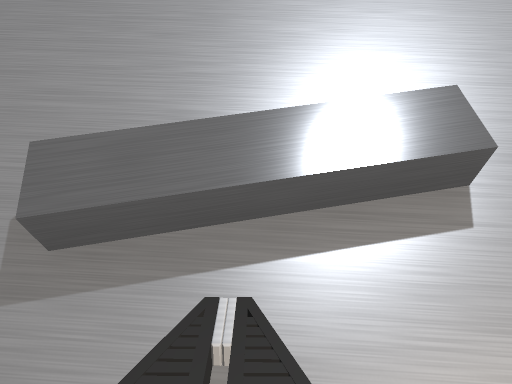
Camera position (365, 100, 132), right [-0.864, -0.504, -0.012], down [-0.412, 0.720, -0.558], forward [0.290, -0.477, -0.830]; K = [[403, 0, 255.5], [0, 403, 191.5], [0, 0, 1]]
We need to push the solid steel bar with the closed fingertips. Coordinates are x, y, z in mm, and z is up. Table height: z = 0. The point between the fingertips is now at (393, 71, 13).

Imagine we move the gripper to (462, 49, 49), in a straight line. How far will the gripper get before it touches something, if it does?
All the way

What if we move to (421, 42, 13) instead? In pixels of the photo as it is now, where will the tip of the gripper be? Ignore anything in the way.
(206, 198)
